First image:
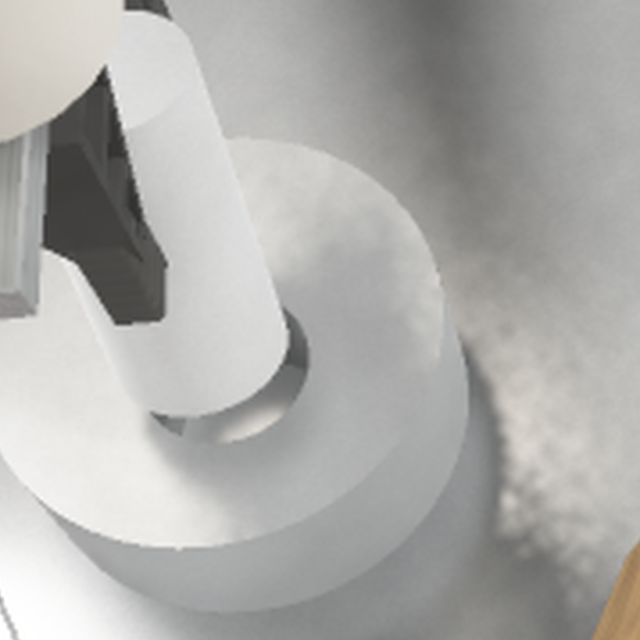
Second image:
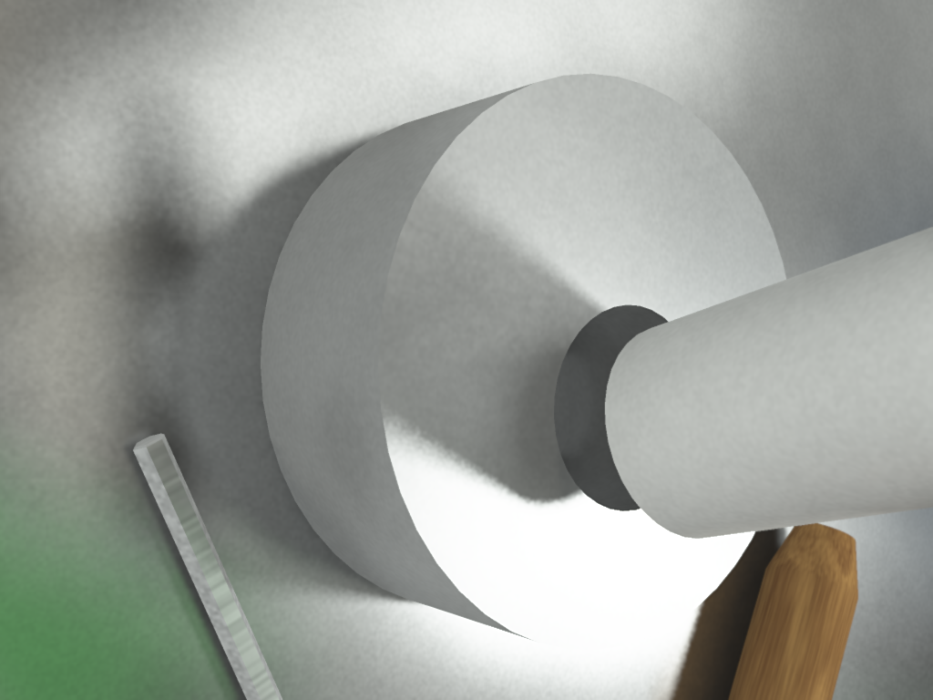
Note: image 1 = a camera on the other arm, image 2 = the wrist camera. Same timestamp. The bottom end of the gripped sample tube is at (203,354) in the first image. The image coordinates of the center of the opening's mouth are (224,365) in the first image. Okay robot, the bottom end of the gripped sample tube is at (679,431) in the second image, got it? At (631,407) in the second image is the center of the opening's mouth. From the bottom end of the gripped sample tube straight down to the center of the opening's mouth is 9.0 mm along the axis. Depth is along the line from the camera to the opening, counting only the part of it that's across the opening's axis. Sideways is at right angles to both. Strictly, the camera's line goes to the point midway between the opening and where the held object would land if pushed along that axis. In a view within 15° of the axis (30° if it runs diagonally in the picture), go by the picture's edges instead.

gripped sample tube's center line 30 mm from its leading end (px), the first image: (149,215)
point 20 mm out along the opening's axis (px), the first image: (190,304)
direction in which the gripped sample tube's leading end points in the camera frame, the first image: [0.04, 0.65, 0.76]
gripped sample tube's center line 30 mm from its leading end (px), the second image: (895,378)
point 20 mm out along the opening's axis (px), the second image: (756,414)
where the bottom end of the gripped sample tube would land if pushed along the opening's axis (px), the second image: (626,427)
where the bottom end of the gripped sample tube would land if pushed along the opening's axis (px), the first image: (218,380)
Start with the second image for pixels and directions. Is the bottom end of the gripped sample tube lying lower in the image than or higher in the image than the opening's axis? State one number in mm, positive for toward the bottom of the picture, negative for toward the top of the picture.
2.6
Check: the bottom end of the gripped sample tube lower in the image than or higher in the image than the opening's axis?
lower
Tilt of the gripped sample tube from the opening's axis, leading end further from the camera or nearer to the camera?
further
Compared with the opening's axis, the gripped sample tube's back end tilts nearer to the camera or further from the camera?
nearer
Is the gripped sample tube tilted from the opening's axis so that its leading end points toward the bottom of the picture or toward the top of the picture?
down
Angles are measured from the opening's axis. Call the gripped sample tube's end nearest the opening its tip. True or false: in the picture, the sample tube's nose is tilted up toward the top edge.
False
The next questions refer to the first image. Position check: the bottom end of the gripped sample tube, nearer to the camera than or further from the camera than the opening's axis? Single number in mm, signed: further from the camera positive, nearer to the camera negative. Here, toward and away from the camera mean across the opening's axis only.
-1.9
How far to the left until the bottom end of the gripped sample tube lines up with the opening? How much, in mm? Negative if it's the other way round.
-1.9
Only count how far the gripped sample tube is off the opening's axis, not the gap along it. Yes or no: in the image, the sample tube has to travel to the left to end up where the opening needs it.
No
